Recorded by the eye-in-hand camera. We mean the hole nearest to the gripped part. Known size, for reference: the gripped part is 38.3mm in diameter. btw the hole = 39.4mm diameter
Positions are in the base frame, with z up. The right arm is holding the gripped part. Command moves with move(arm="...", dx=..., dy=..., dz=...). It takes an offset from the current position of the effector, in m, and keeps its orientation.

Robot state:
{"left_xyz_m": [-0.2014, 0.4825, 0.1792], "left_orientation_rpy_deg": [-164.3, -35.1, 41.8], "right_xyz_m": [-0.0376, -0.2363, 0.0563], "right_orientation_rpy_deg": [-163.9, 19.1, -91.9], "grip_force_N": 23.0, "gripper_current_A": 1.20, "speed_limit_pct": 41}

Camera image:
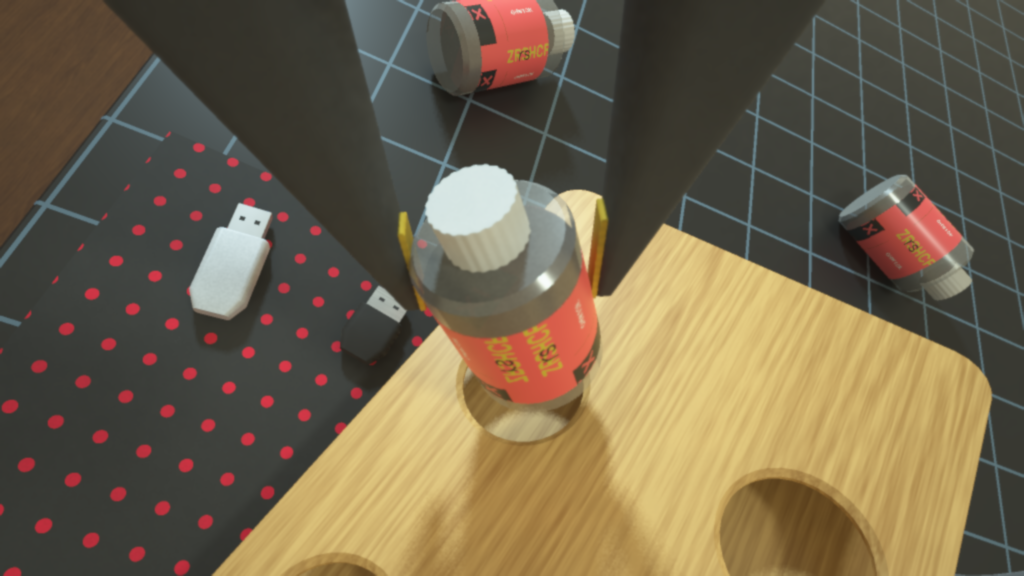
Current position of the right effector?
[-0.0376, -0.2363, 0.0563]
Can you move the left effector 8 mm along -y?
move(arm="left", dx=0.0000, dy=-0.0080, dz=0.0000)
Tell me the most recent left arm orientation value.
[-164.3, -35.1, 41.8]
